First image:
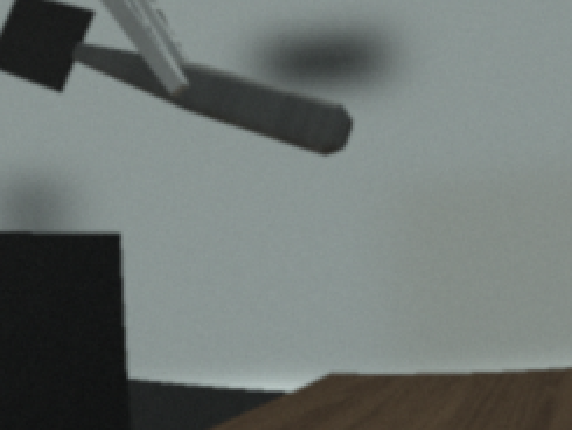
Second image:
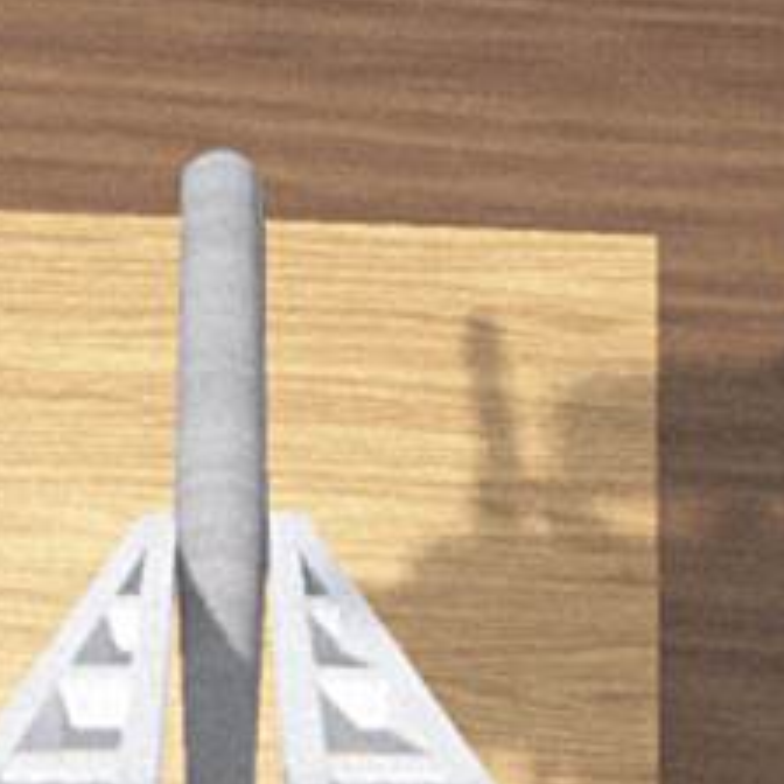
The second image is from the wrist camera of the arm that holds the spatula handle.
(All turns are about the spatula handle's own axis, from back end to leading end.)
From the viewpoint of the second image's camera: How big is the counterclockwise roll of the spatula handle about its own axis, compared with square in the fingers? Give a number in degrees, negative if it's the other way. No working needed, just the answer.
7

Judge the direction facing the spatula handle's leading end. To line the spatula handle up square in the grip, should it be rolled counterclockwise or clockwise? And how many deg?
counterclockwise, 7°
